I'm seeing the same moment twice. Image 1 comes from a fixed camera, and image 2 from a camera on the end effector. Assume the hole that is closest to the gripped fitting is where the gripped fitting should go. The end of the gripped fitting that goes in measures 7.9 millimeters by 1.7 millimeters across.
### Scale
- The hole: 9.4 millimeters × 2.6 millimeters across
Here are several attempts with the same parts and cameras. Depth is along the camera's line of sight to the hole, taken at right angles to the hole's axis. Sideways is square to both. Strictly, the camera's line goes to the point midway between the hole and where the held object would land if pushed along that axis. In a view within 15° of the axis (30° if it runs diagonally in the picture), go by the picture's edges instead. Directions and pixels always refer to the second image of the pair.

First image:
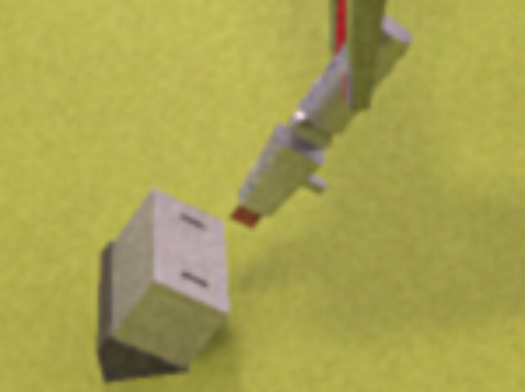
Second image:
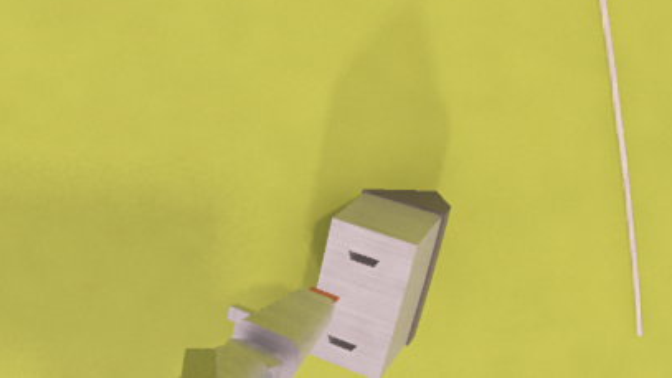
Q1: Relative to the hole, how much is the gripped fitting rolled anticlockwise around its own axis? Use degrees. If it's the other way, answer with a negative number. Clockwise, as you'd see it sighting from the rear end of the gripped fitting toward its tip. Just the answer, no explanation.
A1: 0
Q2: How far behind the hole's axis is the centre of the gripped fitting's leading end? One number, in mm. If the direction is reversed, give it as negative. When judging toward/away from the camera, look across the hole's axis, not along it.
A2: -0.2
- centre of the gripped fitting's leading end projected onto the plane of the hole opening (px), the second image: (362,258)

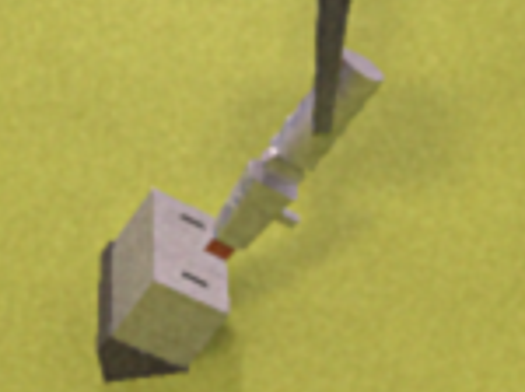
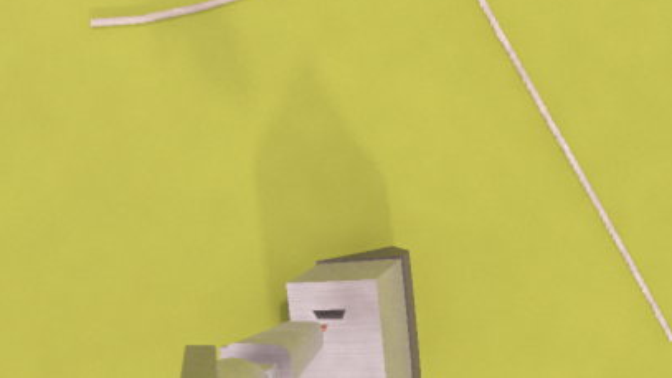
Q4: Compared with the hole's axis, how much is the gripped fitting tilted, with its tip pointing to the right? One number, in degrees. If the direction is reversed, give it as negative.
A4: 0
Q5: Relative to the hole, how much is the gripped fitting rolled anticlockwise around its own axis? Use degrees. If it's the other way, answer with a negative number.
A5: 0
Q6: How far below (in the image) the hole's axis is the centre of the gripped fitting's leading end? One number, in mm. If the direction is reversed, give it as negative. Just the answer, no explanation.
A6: 0.4
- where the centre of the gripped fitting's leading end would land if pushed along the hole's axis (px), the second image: (328,315)

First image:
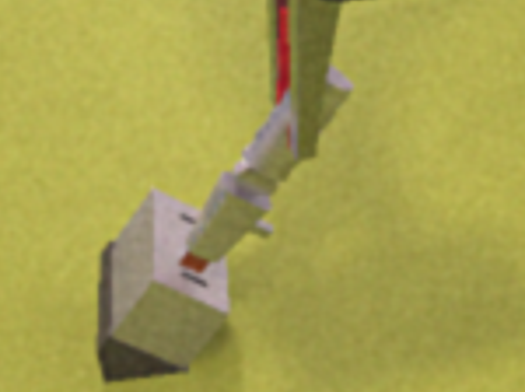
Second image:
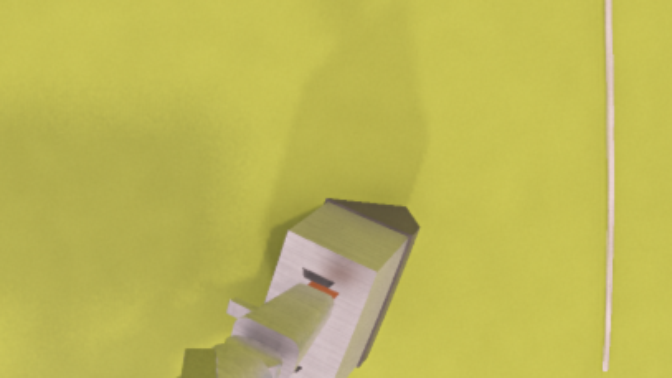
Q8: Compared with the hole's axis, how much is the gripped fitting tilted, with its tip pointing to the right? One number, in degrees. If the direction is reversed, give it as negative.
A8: -1
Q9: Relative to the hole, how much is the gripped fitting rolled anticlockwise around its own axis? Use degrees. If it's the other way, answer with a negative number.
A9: 3
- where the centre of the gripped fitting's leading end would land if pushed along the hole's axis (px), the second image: (329,284)

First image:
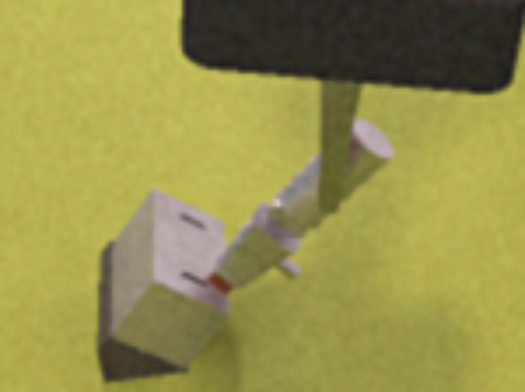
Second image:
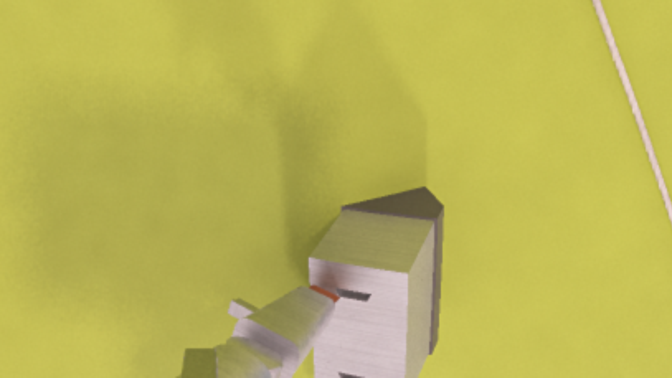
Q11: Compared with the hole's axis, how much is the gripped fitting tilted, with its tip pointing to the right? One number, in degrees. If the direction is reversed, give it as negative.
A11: 7
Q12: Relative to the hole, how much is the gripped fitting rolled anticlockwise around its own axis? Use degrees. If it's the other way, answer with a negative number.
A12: -15
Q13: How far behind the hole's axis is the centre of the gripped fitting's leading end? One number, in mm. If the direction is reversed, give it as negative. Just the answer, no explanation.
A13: 3.5
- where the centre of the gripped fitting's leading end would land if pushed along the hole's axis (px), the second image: (326,291)
